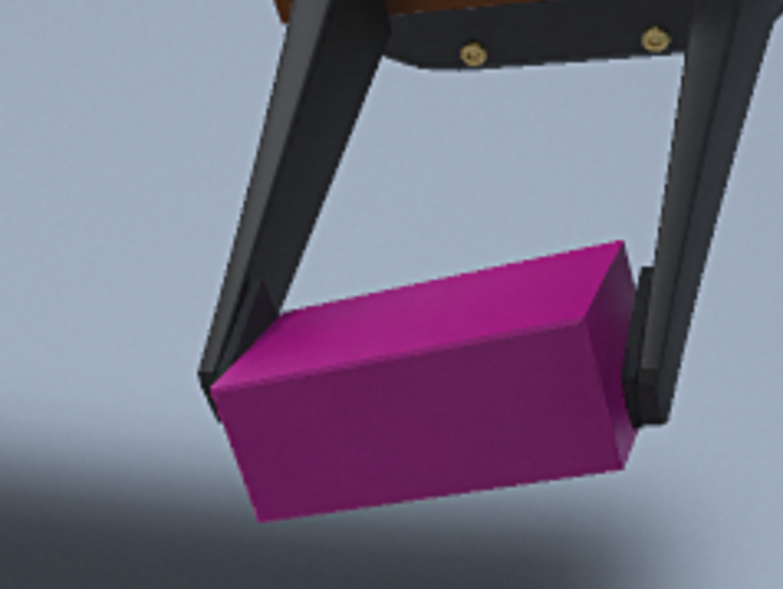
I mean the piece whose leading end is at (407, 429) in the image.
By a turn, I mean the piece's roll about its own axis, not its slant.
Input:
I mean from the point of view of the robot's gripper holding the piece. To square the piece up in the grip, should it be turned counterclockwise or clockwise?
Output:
counterclockwise
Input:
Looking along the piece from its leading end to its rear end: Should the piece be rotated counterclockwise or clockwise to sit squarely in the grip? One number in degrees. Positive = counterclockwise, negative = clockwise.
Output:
-10
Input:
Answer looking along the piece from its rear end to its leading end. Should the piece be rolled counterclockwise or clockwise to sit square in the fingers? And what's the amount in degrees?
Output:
10° counterclockwise
